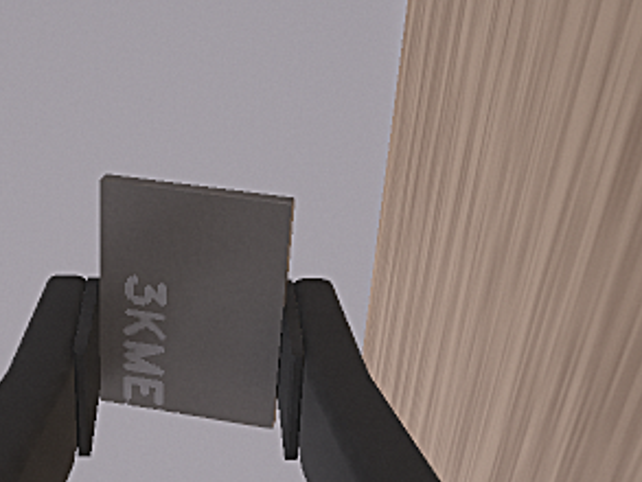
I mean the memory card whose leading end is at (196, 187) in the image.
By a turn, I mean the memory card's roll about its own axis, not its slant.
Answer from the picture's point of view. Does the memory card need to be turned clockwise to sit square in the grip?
No
